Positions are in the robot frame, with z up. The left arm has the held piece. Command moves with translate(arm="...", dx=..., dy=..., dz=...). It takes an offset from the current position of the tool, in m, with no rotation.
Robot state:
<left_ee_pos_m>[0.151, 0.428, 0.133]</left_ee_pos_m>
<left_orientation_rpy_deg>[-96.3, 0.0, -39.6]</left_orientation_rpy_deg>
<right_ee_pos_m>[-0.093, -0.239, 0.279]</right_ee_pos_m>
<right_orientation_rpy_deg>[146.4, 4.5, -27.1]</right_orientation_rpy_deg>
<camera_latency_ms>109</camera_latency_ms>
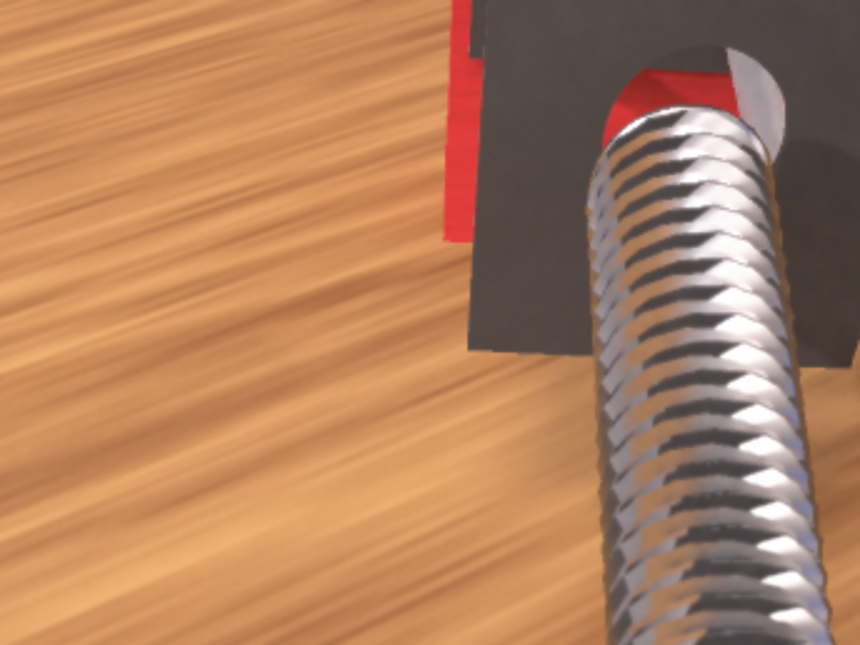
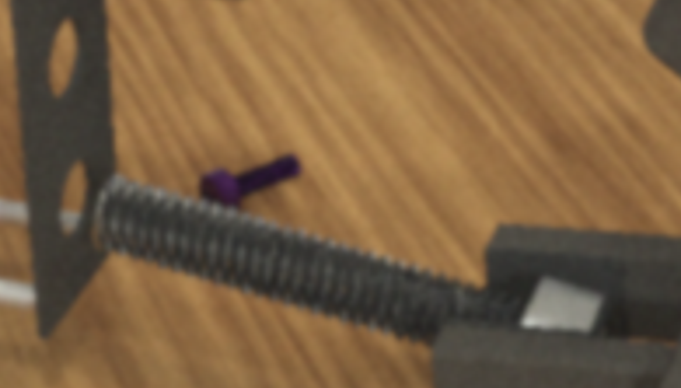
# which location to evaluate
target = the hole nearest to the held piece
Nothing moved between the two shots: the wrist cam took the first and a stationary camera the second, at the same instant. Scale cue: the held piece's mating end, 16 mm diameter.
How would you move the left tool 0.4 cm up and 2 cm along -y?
translate(arm="left", dx=0.000, dy=-0.020, dz=0.004)
